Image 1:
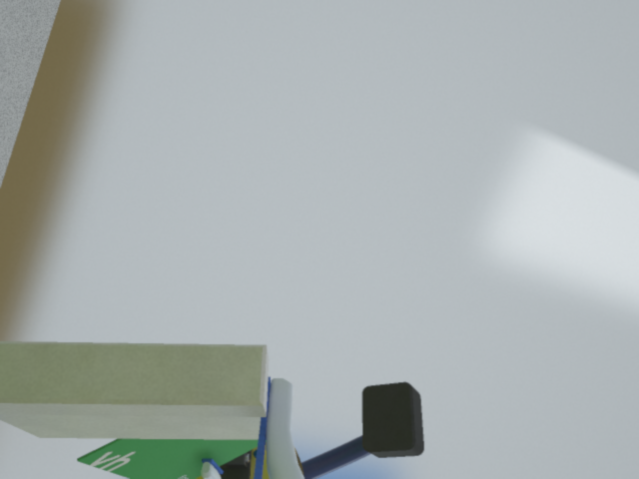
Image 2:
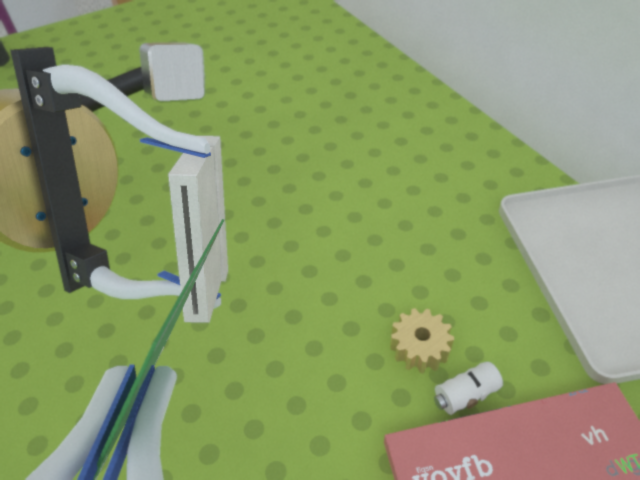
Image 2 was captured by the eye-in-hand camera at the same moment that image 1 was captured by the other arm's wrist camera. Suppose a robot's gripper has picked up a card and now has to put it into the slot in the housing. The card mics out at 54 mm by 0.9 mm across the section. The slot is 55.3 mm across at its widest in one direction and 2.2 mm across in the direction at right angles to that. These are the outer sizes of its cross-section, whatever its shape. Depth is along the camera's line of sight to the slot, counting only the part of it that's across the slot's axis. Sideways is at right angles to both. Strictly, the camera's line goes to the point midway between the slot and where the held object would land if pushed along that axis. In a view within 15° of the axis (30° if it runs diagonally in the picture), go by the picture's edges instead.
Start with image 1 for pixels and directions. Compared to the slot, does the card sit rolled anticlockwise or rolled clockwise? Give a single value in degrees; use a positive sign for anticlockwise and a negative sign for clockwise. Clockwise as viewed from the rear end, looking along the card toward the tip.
-26

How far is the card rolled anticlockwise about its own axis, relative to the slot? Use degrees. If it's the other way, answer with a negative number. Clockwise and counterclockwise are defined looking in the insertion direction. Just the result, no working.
-26

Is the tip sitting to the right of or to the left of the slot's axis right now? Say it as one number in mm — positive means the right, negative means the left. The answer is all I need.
-4

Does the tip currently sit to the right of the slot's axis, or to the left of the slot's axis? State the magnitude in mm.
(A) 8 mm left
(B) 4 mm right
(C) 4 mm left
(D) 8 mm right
C

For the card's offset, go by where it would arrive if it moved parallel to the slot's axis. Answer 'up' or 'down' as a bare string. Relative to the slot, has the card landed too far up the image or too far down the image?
up

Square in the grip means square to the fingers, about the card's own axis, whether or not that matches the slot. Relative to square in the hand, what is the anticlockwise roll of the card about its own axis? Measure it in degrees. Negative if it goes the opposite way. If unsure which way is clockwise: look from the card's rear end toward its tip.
-26

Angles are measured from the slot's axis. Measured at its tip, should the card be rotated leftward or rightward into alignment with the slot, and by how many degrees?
Rightward, 7°

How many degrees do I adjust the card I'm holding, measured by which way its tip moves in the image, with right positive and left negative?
7°

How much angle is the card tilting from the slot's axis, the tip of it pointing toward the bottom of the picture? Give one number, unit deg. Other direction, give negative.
-1
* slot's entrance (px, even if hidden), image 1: (157, 420)
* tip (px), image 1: (159, 419)
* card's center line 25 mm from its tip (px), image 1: (183, 435)
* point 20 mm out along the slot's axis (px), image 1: (171, 434)
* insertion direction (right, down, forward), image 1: [0.04, -0.49, -0.87]
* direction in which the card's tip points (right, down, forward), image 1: [-0.09, -0.50, -0.86]
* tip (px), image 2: (193, 283)
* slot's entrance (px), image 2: (190, 253)
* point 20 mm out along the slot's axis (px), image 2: (179, 280)
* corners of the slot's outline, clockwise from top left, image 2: (180, 185), (186, 185), (198, 314), (193, 314)
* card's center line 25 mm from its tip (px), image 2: (176, 314)
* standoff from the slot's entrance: 16 mm
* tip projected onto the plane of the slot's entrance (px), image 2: (200, 262)
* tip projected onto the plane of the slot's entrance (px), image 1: (146, 407)

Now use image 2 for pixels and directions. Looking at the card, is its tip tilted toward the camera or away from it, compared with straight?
away
